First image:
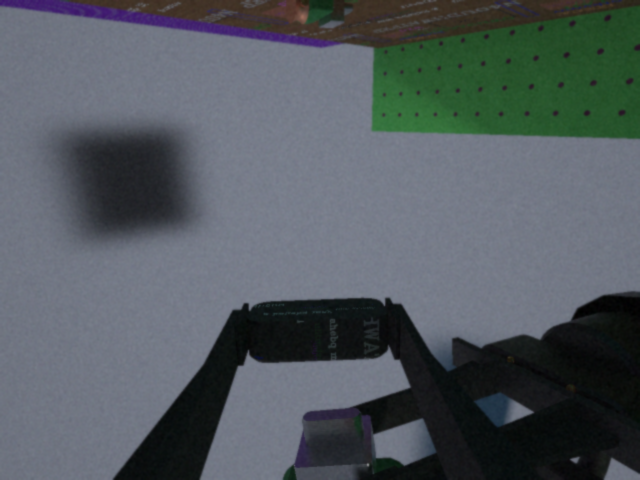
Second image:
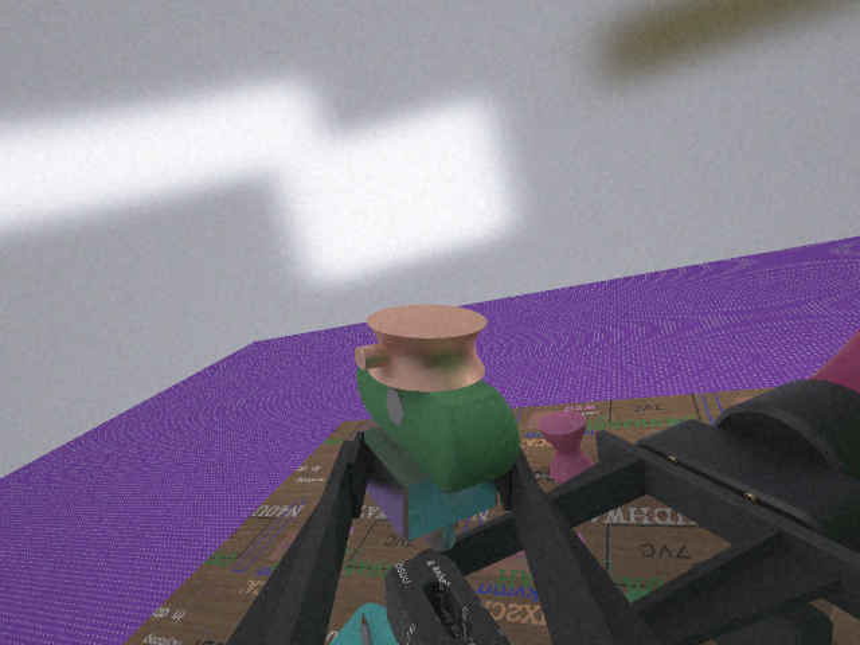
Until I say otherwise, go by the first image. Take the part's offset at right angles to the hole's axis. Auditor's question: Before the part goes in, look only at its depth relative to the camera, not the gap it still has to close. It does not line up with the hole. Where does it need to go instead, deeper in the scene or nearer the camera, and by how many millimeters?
Nearer the camera, 7 mm
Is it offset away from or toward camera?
Away
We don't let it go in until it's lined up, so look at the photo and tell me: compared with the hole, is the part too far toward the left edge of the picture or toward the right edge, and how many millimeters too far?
Toward the right edge, 2 mm
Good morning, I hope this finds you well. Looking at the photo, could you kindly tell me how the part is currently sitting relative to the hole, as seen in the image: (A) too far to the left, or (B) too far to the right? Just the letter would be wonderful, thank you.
B
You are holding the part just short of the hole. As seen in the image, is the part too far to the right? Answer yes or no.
Yes
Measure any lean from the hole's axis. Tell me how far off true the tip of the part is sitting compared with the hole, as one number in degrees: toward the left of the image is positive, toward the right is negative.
7°
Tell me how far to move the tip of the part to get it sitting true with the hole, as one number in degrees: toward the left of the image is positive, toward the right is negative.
-7°
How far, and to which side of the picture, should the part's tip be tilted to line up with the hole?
7° to the right
